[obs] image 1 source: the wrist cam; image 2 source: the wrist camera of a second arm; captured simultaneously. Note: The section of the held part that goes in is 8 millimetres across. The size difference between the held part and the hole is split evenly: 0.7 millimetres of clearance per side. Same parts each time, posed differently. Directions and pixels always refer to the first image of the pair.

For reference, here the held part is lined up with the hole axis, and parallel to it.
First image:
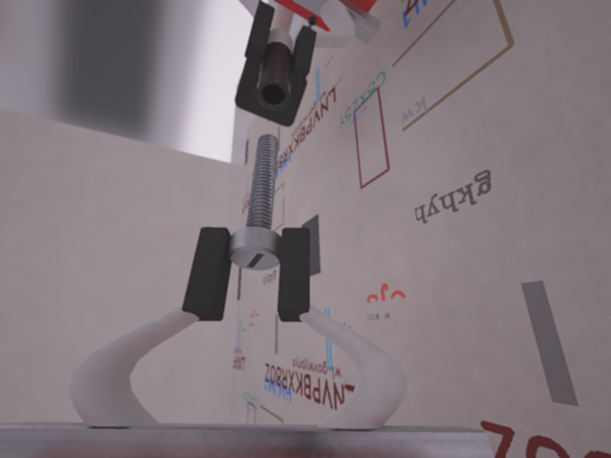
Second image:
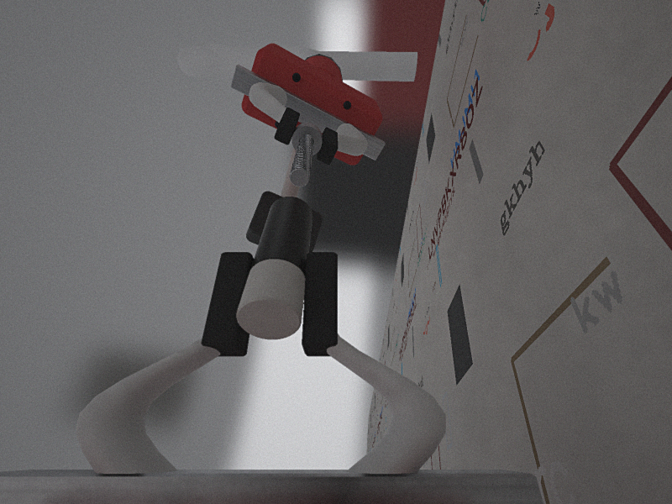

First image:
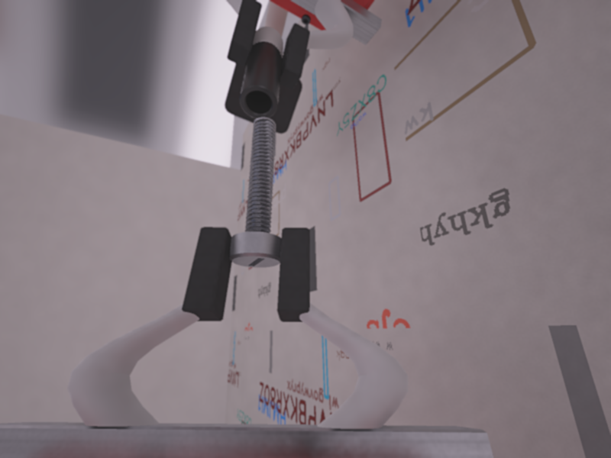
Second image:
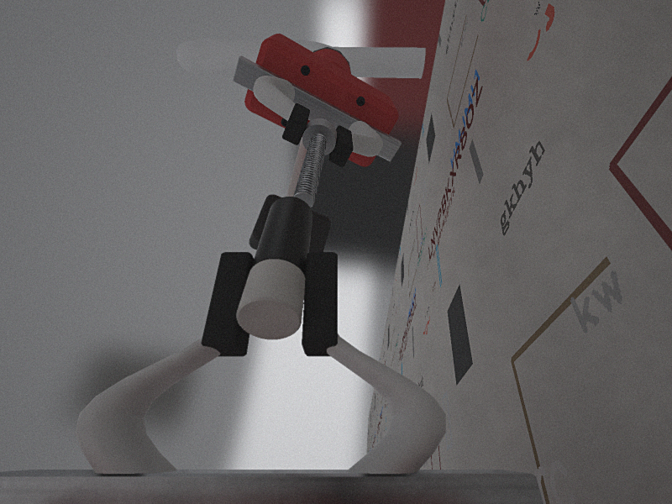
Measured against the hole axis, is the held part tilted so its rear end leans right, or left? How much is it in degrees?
Right, 3°
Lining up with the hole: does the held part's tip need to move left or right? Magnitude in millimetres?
Left, 3 mm
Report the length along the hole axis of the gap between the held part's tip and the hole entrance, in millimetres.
12 mm

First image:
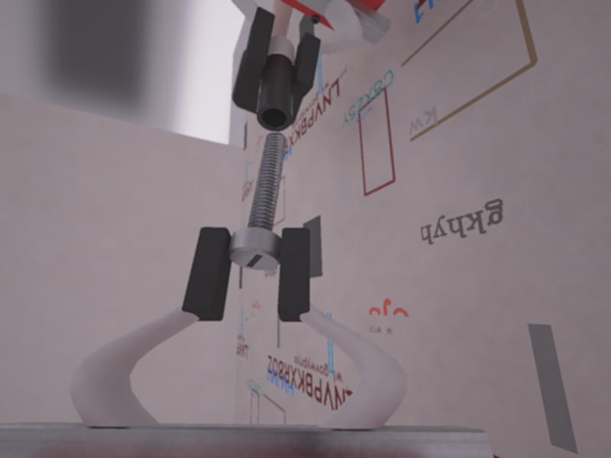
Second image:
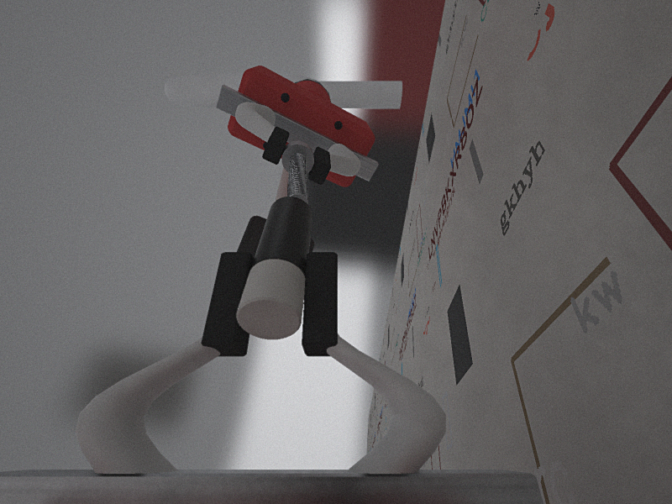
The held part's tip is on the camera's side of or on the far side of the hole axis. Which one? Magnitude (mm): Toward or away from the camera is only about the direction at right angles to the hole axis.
Camera's side, 2 mm
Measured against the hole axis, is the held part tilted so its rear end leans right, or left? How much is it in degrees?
Left, 4°
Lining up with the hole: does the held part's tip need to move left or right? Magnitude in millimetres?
Left, 1 mm
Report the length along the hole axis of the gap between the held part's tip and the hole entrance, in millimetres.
12 mm

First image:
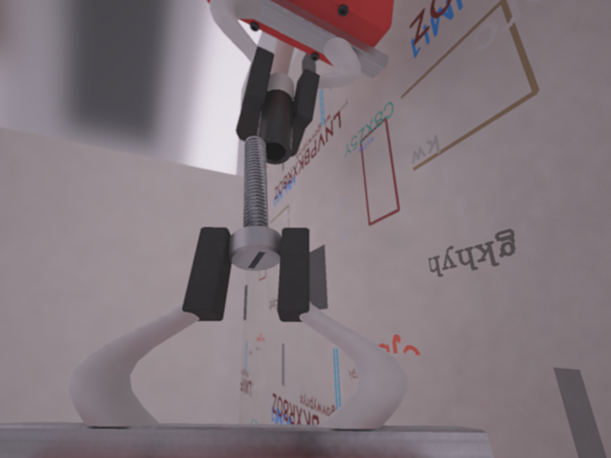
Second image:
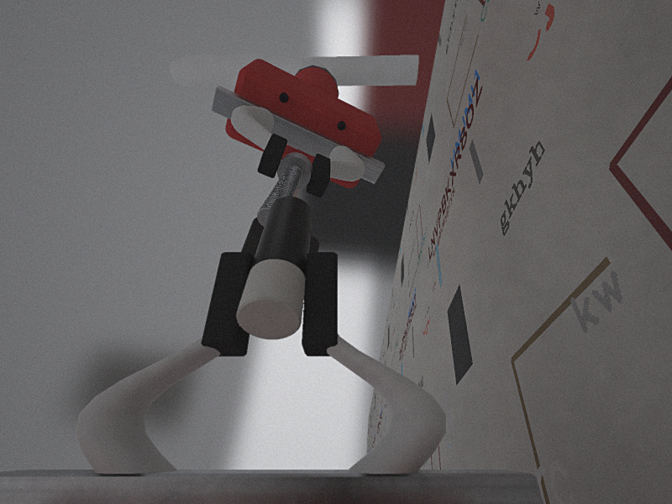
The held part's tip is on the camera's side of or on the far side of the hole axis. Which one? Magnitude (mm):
Camera's side, 3 mm
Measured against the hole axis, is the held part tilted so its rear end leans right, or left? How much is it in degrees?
Right, 6°
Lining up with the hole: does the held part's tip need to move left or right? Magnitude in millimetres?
Right, 7 mm
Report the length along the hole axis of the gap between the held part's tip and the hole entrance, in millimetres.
1 mm

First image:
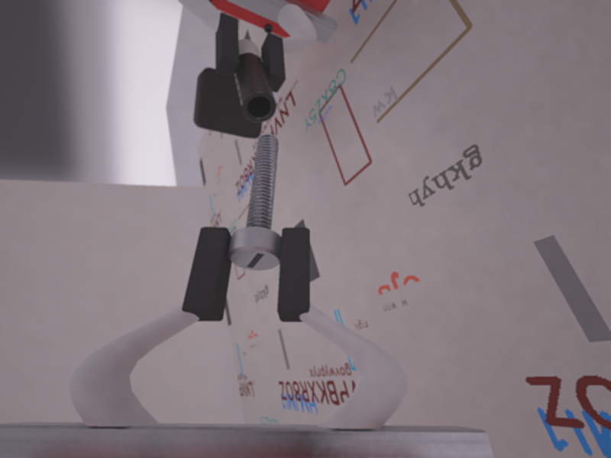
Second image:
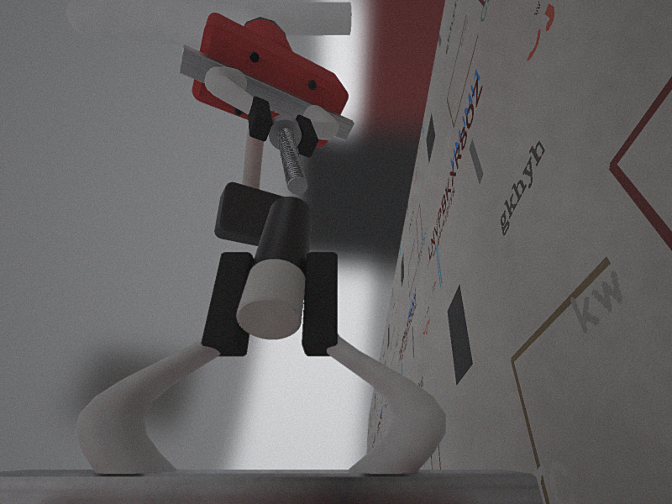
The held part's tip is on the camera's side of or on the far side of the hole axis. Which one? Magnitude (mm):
Far side, 1 mm
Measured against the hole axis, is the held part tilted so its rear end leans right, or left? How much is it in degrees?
Left, 15°
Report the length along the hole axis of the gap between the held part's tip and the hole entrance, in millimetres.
20 mm

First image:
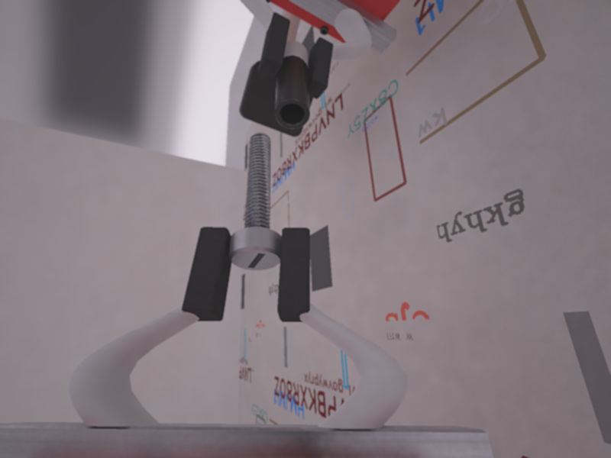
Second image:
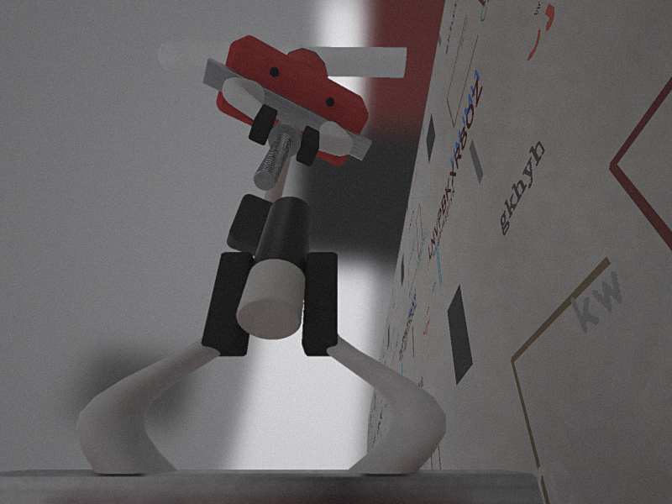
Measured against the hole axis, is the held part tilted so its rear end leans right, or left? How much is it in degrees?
Right, 2°
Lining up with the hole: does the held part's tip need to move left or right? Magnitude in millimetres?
Right, 12 mm
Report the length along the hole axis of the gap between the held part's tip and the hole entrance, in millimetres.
15 mm
